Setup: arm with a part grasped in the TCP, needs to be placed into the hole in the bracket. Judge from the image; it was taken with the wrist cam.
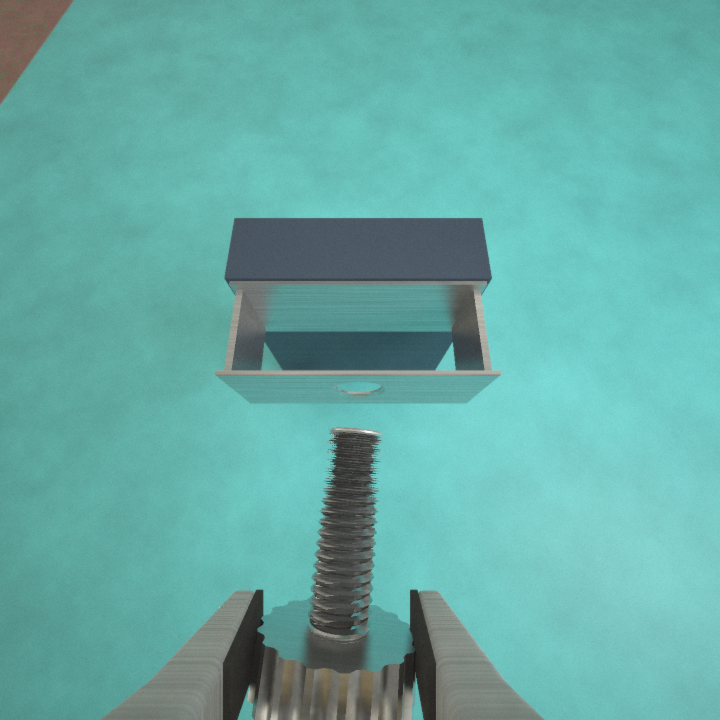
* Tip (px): [356, 430]
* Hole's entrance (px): [358, 390]
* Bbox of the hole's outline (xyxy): [336, 383, 381, 395]
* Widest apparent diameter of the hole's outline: 45 px
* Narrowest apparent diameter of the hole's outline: 13 px
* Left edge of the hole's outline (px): [336, 390]
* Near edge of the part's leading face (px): [356, 428]
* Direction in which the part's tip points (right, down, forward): [0.09, -0.95, 0.29]
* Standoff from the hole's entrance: 22.3 mm
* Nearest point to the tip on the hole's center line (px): [358, 440]
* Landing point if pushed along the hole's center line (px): [356, 371]
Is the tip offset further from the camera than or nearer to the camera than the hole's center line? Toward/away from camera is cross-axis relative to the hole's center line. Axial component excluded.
Nearer
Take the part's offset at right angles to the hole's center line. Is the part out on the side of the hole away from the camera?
No
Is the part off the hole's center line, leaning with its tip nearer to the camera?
Yes
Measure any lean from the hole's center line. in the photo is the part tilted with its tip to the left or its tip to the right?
right
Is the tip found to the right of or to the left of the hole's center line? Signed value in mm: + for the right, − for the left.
-0.9
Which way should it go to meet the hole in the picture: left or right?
Right
